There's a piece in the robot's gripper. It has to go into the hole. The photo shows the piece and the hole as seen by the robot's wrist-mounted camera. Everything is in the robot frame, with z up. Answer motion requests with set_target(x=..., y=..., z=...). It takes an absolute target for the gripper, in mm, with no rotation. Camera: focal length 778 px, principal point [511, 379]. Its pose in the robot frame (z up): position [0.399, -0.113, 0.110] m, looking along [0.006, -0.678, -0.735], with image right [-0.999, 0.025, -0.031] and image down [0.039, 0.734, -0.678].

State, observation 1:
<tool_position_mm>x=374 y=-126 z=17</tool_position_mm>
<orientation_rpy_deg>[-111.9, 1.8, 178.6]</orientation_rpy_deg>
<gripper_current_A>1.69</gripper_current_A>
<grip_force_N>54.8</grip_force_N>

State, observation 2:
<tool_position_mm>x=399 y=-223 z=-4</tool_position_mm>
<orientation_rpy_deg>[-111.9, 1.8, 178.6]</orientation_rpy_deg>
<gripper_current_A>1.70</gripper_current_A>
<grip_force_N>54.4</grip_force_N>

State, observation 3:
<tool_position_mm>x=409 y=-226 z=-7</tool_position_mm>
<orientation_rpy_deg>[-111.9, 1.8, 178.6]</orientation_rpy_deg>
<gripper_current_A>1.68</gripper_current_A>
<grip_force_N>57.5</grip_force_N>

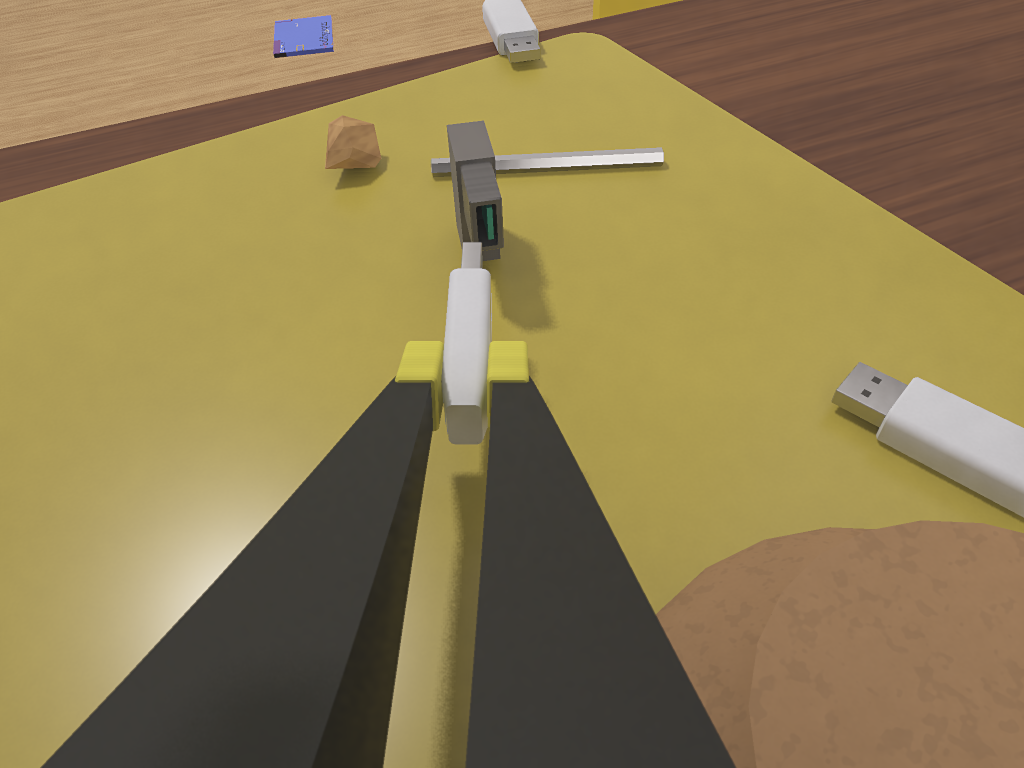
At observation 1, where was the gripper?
x=374 y=-126 z=17
